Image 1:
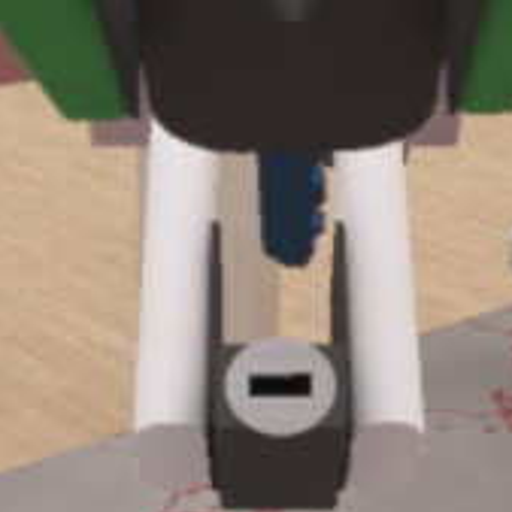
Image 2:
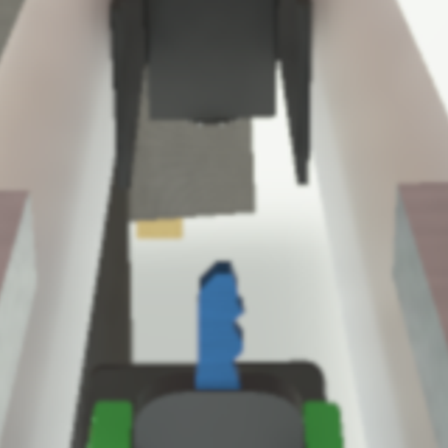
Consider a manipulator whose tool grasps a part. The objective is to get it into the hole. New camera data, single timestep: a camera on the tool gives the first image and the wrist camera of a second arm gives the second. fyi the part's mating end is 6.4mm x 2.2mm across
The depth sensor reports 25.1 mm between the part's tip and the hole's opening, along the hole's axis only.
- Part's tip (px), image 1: (295, 258)
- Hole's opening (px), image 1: (280, 385)
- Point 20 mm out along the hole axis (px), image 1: (283, 292)
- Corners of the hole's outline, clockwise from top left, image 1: (249, 373), (311, 373), (312, 396), (248, 396)
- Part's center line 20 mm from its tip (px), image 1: (293, 135)
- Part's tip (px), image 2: (223, 267)
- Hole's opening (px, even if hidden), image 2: (212, 93)
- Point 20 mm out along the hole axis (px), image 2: (214, 230)
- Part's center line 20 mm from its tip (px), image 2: (220, 383)
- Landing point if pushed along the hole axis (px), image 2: (222, 97)
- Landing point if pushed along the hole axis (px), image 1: (290, 378)
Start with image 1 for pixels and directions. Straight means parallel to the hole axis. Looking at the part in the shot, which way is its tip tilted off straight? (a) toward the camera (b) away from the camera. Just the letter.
b
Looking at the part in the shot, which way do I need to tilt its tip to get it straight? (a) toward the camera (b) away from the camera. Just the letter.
a
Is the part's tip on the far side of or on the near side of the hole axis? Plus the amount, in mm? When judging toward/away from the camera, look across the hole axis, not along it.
Far side, 0.8 mm
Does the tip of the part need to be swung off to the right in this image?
No.
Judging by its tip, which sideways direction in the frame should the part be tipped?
Left
